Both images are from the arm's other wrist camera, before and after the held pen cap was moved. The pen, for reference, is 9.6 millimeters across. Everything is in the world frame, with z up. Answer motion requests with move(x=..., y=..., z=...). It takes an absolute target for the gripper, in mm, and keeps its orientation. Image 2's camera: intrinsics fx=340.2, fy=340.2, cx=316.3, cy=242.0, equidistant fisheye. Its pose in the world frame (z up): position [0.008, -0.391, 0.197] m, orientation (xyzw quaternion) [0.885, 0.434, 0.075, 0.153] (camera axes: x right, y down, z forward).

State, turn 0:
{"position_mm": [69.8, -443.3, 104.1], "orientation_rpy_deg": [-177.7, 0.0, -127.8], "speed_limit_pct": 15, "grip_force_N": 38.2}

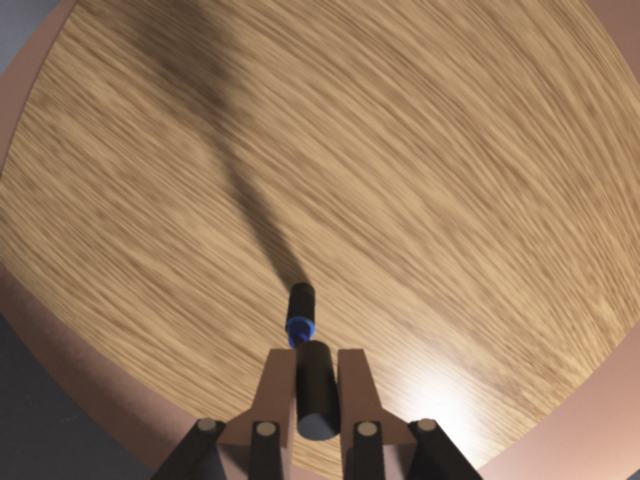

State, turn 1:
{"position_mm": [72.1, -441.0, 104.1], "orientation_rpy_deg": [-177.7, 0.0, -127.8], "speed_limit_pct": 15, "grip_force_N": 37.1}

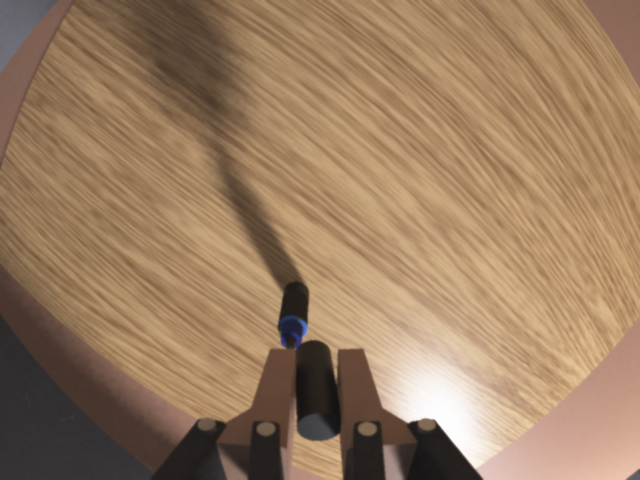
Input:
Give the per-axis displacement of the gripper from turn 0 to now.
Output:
[2.3, 2.3, 0.0]

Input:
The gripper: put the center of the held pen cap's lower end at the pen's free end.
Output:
move(x=66.9, y=-448.2, z=100.8)

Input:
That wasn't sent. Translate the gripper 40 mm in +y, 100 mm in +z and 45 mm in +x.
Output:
move(x=117.1, y=-401.0, z=204.1)
